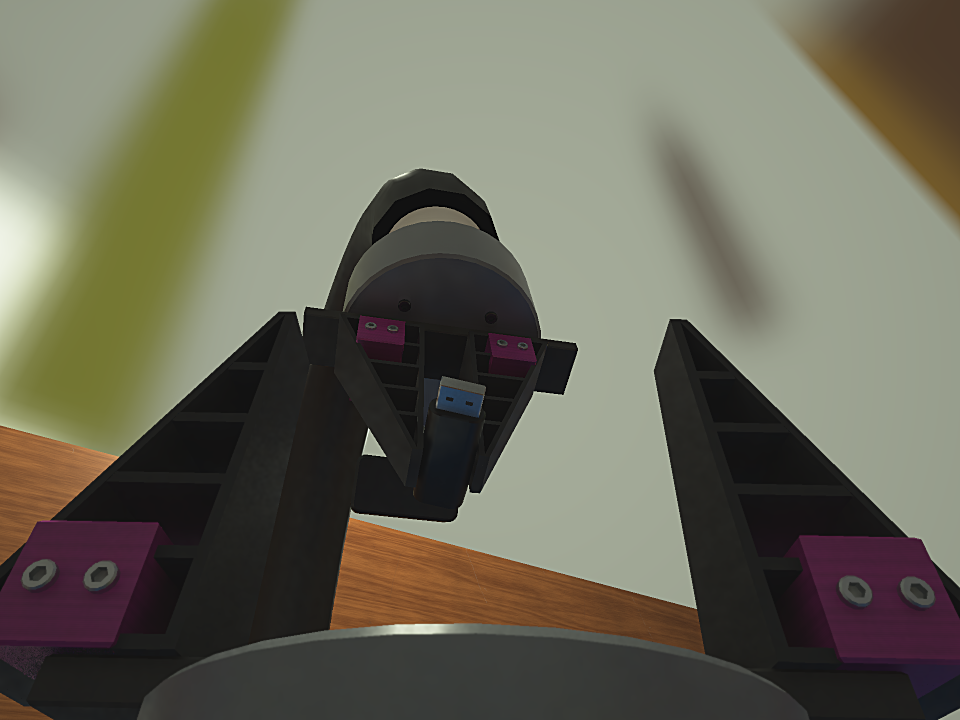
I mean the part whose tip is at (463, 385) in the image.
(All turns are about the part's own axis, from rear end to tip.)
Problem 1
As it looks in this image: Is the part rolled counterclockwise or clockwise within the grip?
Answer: Clockwise
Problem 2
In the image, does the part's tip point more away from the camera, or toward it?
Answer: Toward
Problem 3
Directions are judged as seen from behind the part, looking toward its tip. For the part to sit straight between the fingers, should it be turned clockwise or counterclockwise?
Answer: Clockwise
